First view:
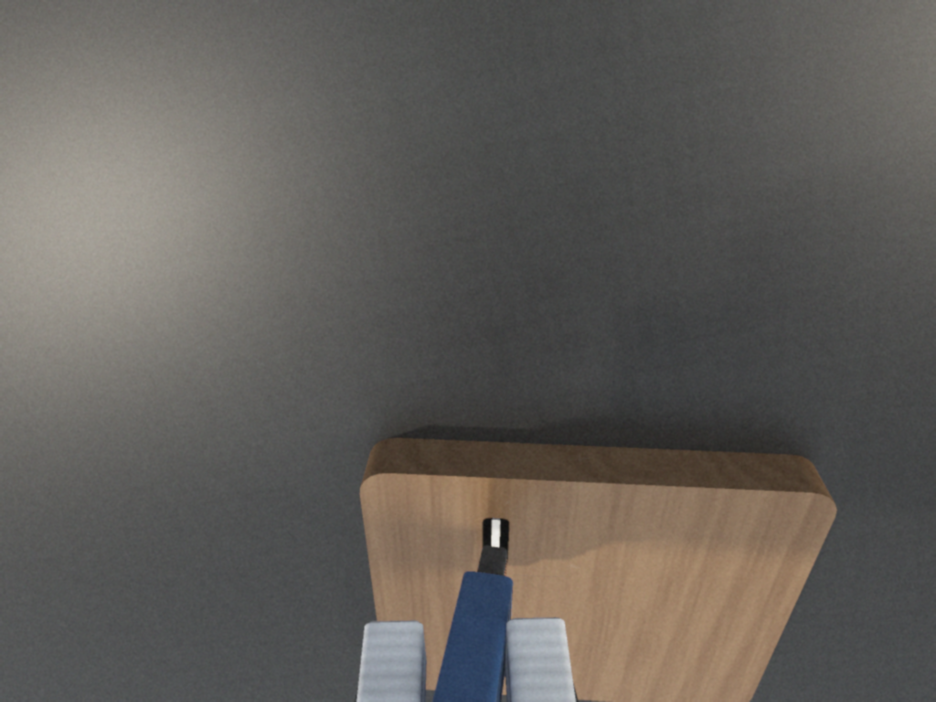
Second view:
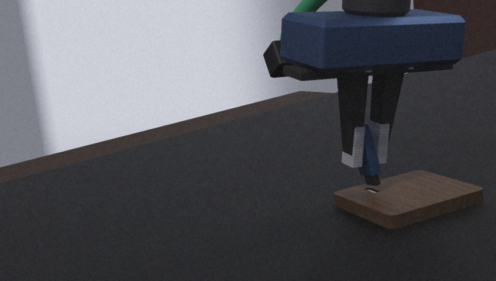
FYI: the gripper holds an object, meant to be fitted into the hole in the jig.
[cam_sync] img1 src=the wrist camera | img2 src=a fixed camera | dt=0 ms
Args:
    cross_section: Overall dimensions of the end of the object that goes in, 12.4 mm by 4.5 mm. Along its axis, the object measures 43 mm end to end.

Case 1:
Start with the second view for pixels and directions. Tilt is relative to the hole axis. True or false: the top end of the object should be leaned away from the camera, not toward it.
False
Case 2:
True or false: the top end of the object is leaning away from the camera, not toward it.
True
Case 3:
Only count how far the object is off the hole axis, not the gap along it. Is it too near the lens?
Yes
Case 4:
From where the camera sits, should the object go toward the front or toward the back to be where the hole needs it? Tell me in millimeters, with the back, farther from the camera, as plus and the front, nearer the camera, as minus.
+1.9 mm
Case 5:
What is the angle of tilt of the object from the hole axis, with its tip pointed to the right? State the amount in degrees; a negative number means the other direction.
10
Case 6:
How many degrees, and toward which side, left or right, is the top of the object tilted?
10 degrees, left
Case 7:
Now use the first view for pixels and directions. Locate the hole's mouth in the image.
(495, 542)
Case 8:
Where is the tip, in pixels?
(493, 572)
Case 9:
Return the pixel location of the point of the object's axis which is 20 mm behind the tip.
(475, 670)
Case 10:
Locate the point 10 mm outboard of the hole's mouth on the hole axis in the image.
(493, 589)
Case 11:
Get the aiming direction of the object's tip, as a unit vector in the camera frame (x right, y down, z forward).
[0.17, -0.42, 0.89]
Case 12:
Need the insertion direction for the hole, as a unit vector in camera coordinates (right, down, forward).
[0.07, -0.55, 0.83]
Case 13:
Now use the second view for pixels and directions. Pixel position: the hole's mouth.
(372, 190)
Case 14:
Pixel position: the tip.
(373, 184)
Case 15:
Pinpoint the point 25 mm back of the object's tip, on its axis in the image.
(365, 150)
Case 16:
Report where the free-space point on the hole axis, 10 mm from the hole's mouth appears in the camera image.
(371, 176)
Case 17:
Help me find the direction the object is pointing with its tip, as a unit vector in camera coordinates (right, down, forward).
[0.26, 0.96, 0.14]
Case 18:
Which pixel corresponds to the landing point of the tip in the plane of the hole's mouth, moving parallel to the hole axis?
(373, 190)
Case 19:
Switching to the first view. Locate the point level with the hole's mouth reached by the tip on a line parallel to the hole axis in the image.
(494, 550)
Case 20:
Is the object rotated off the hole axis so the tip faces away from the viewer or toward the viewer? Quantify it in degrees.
Away, 8°
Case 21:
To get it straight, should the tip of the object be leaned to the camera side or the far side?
Lean it 8° to the camera side.
